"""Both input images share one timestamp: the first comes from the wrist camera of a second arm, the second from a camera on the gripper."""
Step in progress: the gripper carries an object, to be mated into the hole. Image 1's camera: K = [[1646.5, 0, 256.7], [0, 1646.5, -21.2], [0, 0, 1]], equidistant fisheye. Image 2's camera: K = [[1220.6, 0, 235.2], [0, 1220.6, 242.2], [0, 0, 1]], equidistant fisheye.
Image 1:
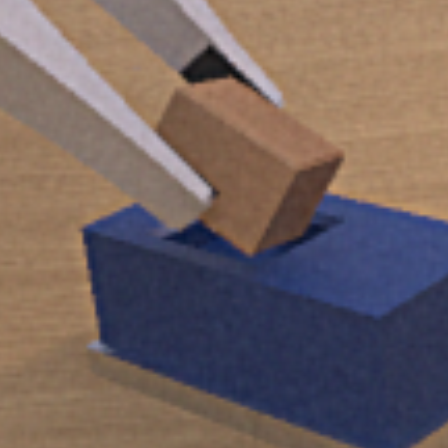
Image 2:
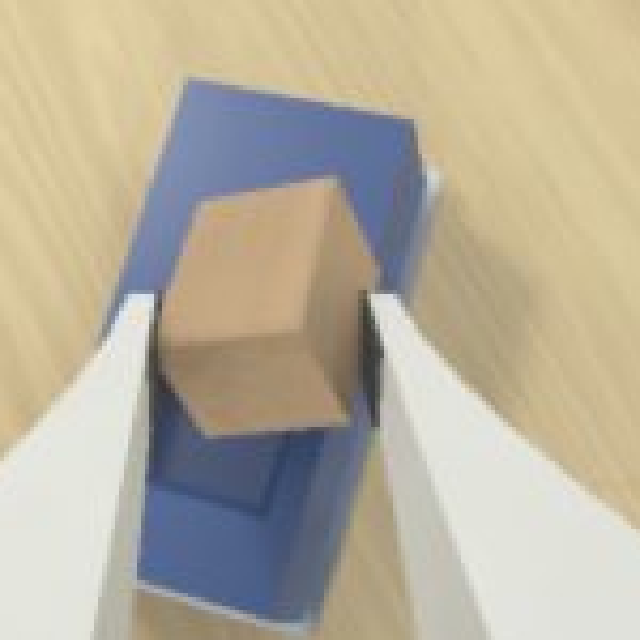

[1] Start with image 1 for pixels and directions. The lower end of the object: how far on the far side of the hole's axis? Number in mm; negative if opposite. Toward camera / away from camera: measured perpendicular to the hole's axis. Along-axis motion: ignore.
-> -14.3
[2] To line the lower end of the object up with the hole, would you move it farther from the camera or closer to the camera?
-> farther
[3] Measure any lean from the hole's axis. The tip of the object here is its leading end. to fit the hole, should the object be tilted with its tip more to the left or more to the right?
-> right
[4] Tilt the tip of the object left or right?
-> Right
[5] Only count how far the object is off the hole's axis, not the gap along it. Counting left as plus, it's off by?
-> 5.0 mm
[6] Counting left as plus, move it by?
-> -5.0 mm
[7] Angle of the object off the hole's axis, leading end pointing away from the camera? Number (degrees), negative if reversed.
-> +5
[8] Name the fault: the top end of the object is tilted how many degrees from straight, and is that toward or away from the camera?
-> 5 degrees toward the camera
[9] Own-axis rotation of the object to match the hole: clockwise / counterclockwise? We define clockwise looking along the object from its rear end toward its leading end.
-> clockwise
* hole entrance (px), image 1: (245, 226)
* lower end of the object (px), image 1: (217, 207)
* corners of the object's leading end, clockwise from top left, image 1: (138, 175), (189, 162), (295, 237), (248, 255)
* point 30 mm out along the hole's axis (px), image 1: (227, 91)
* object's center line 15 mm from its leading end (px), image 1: (250, 144)
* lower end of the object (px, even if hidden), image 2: (298, 356)
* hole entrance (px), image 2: (218, 394)
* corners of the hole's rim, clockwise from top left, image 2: (180, 289), (312, 321), (258, 505), (124, 466)
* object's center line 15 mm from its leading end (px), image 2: (259, 286)
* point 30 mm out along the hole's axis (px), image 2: (165, 352)
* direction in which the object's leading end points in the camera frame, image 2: [0.40, 0.71, 0.58]
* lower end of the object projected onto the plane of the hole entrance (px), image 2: (310, 371)
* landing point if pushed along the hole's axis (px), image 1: (224, 257)
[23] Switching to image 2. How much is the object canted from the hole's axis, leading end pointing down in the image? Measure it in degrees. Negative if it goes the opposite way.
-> +30
